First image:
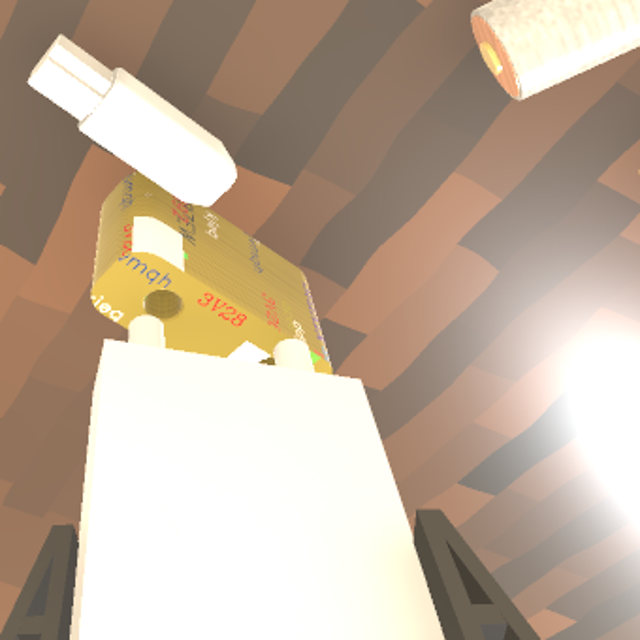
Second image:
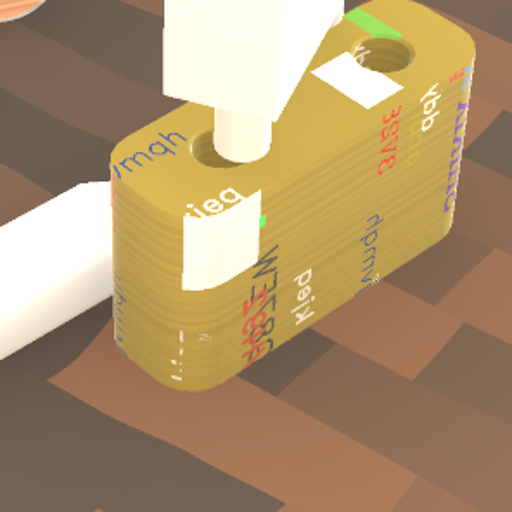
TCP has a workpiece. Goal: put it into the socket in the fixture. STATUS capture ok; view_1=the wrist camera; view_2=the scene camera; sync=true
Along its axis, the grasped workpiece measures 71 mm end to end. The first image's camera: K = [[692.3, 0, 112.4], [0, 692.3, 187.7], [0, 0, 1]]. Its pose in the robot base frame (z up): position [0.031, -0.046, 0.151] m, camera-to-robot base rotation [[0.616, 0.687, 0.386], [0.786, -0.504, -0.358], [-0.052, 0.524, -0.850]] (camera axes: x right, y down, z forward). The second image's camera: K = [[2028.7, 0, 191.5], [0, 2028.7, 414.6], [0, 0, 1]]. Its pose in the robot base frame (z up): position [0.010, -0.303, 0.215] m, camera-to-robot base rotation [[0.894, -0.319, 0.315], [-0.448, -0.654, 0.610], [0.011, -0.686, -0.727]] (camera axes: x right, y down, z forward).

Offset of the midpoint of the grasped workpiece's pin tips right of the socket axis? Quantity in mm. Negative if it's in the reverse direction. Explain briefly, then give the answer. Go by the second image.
Tip at (280, 80), socket at (304, 98)
Gap along the axis ≈ 3.1 mm
Pushed straight in, it lands at (279, 97)
Its miss has a component of 24.8 px left
Scale that way ≈ 6.94 px/mm
Offset = 24.8 / 6.94 = 3.6 mm
Answer: -3.6
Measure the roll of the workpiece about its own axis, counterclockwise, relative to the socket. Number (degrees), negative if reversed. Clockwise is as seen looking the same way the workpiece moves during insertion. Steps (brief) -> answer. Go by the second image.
Across its tip, its midline runs from (256, 74) to (305, 86)
Matched to the socket, that would run from (262, 68) to (298, 92)
So it's rolled about 27° counterclockwise
Answer: 27
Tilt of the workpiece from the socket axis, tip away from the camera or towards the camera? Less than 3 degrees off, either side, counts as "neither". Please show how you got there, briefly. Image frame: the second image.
Tip at (280, 80)
10 mm back along its center line: (283, 22)
If it were straight, that would be at (283, 22)
The difference has a component of 0.0 px away from the camera
At about 4.25 px/mm, that's 0.0 / 4.25 = 0.0 mm
Its rear end leans asin(0.0 / 10) = 0° that way
Answer: neither
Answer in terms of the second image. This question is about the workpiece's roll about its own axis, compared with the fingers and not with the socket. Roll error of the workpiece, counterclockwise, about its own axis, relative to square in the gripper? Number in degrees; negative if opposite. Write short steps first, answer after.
Across its tip, its midline runs from (256, 74) to (305, 86)
Square in the fingers, that would run from (254, 79) to (306, 81)
So it's rolled about 18° clockwise
Answer: -18
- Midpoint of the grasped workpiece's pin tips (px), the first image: (218, 338)
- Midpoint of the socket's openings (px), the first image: (218, 340)
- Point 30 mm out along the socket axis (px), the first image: (231, 451)
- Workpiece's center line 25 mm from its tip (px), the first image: (229, 430)
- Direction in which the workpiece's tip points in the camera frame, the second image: [-0.01, 0.69, 0.73]
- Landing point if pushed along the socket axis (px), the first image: (217, 328)
